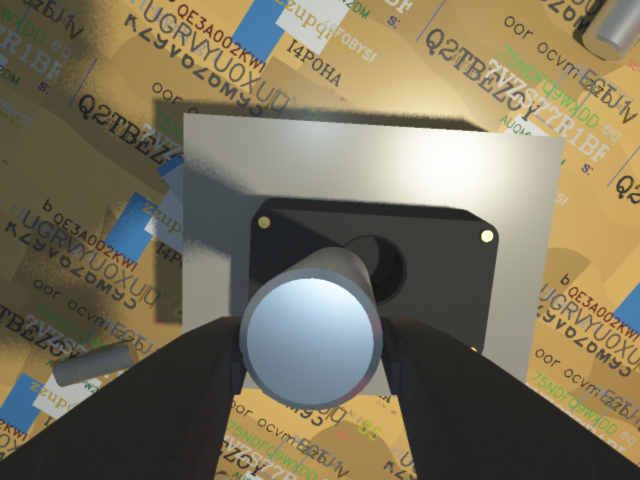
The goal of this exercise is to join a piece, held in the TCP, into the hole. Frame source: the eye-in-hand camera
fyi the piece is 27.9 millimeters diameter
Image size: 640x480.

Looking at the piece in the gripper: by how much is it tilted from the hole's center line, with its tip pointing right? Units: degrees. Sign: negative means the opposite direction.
2

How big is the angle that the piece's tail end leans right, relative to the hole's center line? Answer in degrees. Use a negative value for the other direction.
-2

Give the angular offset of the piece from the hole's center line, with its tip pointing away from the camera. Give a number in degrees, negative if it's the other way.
11

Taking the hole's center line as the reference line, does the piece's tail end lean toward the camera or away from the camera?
toward
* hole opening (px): x=369, y=271
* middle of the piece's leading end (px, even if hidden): x=333, y=282
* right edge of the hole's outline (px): x=403, y=264
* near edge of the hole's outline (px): x=361, y=238
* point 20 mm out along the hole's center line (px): x=374, y=286
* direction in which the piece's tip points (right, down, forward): [0.07, -0.04, 1.00]
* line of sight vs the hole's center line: 16°
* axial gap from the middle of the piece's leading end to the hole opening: 11.3 mm
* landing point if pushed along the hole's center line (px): x=332, y=274
